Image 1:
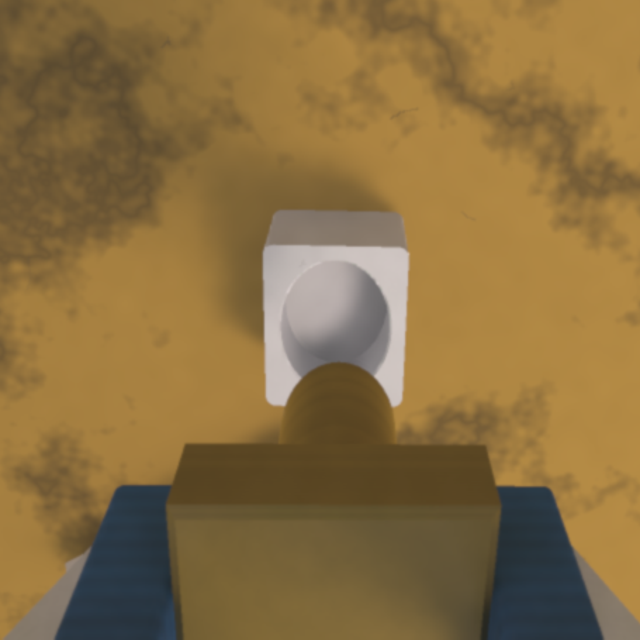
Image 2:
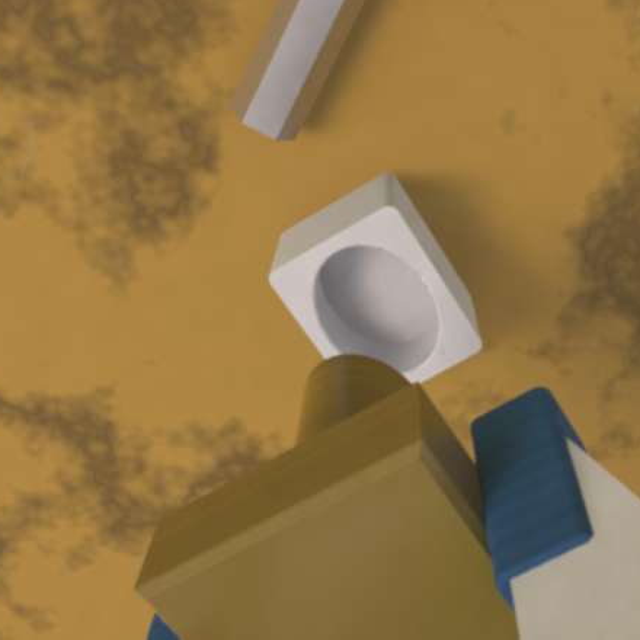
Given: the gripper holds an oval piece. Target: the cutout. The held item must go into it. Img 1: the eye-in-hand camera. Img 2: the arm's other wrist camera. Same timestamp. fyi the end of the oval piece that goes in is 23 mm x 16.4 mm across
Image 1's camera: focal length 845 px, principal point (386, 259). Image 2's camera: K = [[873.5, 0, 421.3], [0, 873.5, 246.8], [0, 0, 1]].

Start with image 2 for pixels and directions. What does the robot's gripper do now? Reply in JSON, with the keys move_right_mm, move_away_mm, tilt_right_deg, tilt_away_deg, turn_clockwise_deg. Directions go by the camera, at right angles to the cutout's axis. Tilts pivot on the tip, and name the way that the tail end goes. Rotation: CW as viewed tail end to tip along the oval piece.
{"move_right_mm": 1.0, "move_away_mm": -0.7, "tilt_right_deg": 0, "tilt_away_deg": 0, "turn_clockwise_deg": 0}

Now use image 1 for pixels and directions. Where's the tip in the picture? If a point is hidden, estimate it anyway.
(338, 430)

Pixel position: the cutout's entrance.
(335, 329)

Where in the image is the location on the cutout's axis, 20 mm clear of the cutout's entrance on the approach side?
(332, 386)

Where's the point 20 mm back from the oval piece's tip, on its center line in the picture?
(336, 522)

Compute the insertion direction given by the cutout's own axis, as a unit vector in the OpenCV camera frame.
[-0.03, -0.37, 0.93]

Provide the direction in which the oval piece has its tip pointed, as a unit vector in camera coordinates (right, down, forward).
[-0.04, -0.37, 0.93]

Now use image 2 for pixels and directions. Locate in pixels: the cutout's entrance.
(377, 312)

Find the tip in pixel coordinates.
(370, 419)

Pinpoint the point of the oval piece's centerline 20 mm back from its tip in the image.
(367, 513)

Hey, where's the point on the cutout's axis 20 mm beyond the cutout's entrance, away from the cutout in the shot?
(377, 370)

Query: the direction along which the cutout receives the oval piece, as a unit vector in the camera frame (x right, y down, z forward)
[-0.05, -0.37, 0.93]

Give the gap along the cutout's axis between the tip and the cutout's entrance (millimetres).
32.4 mm

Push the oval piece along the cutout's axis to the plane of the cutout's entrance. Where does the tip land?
(371, 316)

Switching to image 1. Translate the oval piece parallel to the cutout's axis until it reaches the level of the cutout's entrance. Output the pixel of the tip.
(342, 329)
